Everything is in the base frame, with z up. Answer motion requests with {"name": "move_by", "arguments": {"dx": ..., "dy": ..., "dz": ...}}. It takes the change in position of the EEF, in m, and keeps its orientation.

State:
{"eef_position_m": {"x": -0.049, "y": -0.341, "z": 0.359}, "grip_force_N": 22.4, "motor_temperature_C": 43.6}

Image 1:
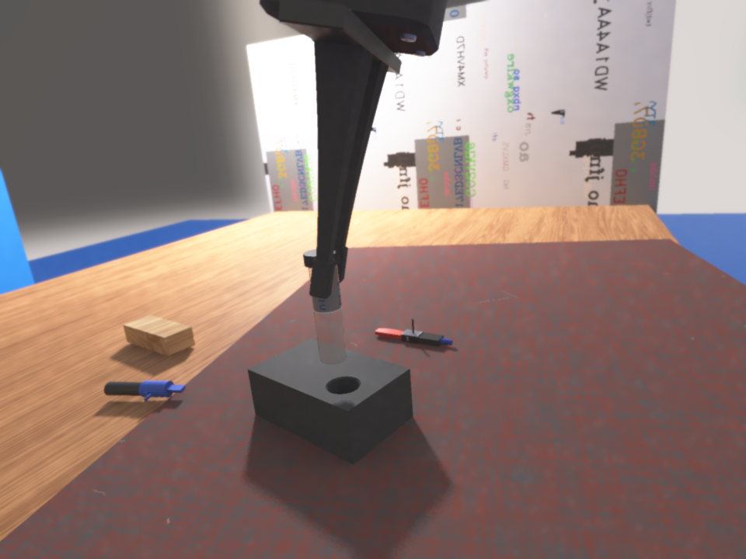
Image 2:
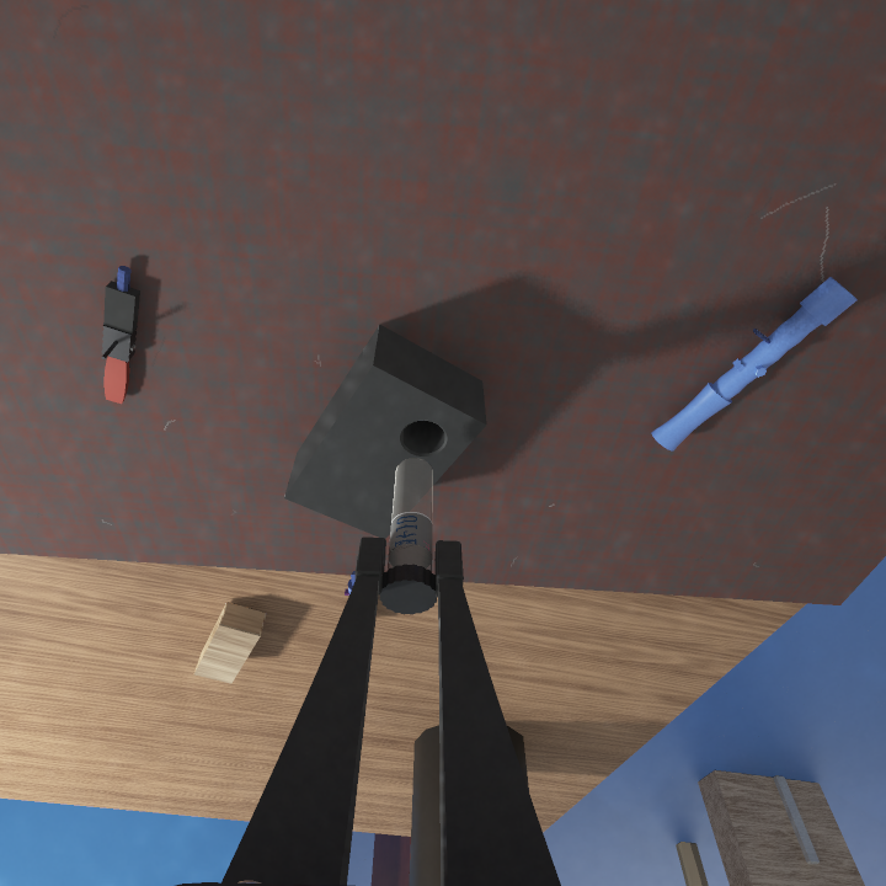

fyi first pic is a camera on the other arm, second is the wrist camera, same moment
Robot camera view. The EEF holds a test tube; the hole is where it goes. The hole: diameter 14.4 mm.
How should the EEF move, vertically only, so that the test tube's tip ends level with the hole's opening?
{"name": "move_by", "arguments": {"dx": 0.000, "dy": 0.000, "dz": -0.011}}
